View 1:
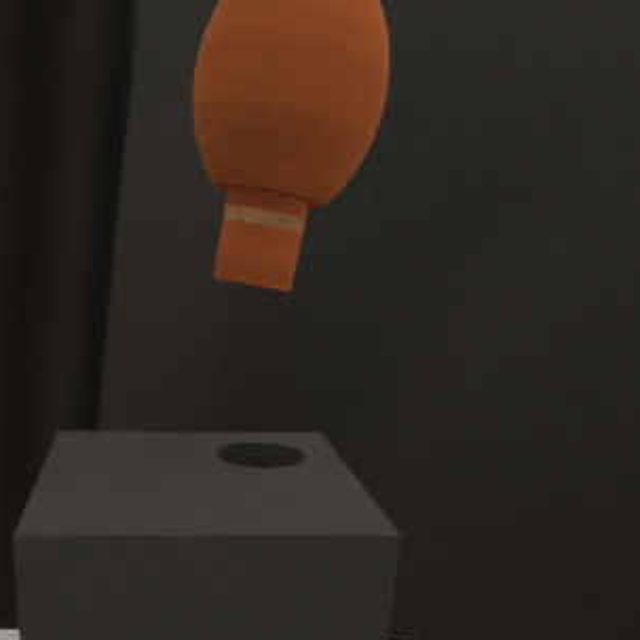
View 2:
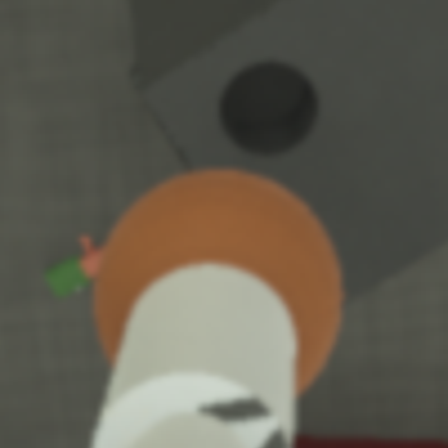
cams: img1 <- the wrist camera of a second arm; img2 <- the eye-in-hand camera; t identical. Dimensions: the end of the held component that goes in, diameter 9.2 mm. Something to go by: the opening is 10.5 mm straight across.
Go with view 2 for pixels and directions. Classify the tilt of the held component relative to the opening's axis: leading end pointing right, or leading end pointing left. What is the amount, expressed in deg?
6° right
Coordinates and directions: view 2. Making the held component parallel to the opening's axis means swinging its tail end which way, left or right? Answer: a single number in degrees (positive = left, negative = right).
-6
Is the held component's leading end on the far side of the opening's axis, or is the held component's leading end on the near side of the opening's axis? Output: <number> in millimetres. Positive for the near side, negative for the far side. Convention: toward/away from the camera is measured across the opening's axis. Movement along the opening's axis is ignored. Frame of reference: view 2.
-3.2
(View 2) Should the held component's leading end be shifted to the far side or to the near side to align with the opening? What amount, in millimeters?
3.2 mm to the near side
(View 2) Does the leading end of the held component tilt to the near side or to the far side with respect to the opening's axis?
Far side
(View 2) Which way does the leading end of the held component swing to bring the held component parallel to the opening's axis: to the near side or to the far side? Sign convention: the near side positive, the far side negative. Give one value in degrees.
+8
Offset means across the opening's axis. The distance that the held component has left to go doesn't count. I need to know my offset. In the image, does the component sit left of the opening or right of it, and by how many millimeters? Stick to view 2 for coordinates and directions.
Left of it, 6.7 mm
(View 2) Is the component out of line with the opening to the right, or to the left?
left
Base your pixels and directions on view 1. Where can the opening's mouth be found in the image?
[260, 454]
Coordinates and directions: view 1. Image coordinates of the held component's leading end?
[251, 284]
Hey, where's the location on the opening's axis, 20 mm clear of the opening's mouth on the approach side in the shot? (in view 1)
[269, 274]
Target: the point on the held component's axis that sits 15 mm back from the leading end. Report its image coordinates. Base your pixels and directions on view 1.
[278, 146]
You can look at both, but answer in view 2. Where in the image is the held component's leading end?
[229, 222]
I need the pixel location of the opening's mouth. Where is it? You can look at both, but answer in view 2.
[268, 109]
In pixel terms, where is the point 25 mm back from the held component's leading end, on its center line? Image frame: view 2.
[215, 313]
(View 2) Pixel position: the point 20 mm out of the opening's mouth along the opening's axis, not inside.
[291, 180]
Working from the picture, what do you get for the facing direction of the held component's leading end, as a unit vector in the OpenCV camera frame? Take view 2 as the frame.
[0.08, -0.35, 0.93]
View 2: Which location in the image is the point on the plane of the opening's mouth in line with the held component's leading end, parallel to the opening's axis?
[214, 154]
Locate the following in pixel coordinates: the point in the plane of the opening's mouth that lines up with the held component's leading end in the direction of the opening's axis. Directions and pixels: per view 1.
[245, 437]
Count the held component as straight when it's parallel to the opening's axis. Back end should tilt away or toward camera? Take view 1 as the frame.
toward
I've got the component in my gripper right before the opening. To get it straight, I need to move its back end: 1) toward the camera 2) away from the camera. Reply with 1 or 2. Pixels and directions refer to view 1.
1
